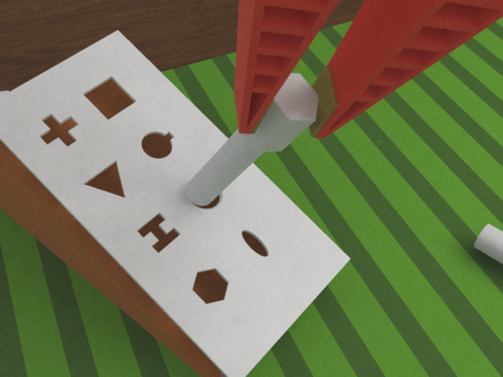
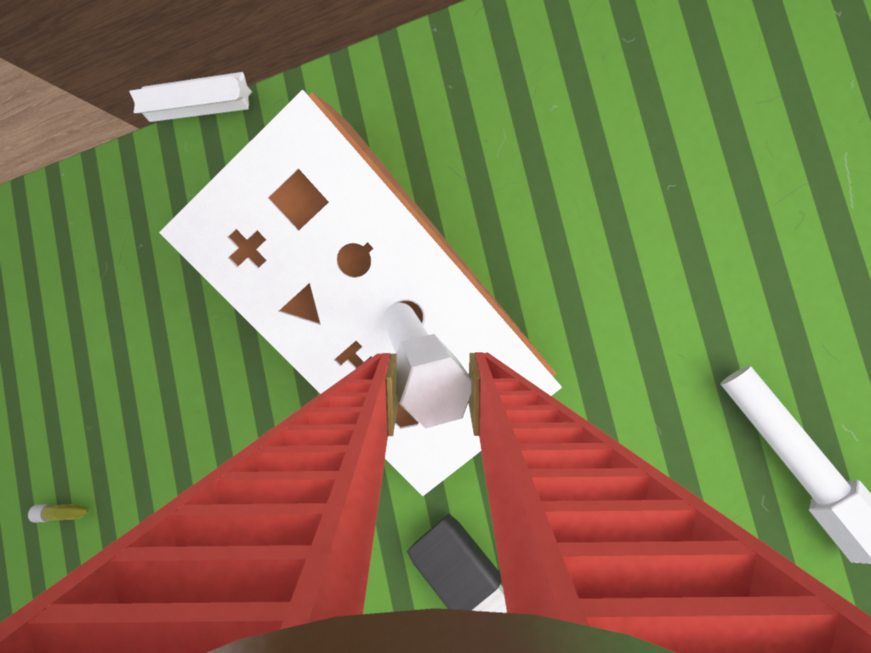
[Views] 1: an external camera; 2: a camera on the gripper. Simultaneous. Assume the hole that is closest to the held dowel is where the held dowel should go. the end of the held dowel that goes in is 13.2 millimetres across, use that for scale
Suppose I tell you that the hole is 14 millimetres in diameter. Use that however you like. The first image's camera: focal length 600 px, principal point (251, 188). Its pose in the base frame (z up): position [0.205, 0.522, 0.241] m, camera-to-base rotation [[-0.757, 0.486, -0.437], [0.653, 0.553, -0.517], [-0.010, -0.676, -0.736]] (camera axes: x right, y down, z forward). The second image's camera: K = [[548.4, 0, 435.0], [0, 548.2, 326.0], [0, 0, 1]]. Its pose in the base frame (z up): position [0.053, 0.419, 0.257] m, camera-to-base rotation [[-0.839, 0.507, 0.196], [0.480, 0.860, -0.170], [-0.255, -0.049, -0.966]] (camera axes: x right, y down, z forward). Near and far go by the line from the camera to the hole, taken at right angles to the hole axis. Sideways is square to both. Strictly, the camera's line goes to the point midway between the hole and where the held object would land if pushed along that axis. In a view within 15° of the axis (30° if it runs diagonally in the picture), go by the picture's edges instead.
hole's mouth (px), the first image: (205, 193)
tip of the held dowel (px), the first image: (199, 192)
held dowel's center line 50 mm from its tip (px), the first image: (253, 138)
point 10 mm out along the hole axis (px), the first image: (210, 183)
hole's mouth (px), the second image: (406, 317)
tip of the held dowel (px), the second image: (399, 318)
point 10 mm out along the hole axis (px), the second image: (405, 323)
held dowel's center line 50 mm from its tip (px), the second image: (419, 358)
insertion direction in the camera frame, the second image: [-0.01, -0.26, 0.97]
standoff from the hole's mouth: 1 mm
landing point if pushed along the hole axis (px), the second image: (399, 317)
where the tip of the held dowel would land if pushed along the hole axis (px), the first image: (199, 193)

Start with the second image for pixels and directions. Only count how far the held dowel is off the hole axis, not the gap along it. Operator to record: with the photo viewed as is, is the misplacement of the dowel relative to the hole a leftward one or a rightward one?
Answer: Leftward

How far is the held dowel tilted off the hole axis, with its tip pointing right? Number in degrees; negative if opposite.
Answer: -11
